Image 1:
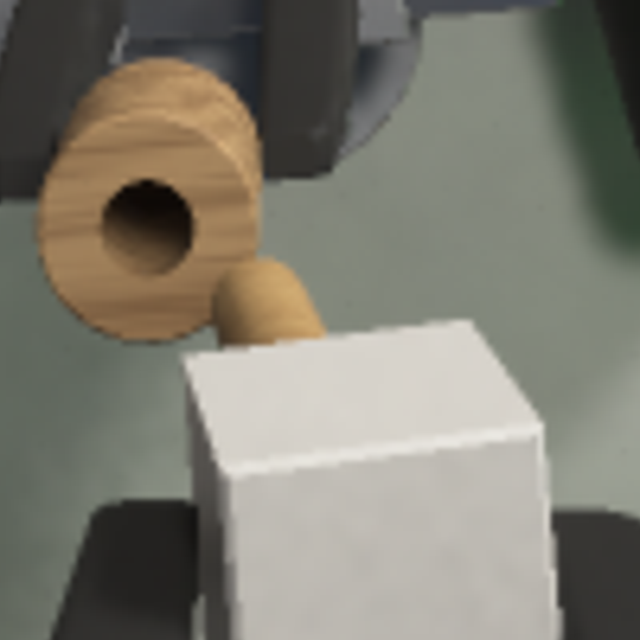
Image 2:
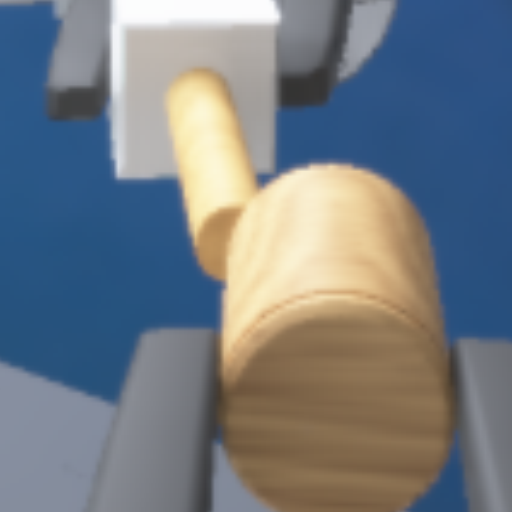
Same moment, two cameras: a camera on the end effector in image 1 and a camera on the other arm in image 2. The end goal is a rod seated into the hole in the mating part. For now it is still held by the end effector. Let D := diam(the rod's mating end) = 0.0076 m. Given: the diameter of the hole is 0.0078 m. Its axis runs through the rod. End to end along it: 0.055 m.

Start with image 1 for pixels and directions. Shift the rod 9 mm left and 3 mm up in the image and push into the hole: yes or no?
No. Tilt the rod's tail end 8 degrees left, pivoting on its tip. Then make that move, and guide it straight in.
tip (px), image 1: [258, 308]
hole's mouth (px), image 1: [147, 228]
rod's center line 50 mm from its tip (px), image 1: [380, 581]
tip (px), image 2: [234, 243]
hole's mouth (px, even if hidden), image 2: [330, 262]
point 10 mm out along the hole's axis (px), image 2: [327, 209]
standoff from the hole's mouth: 11 mm
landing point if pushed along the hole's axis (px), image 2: [230, 302]
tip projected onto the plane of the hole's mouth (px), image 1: [259, 270]
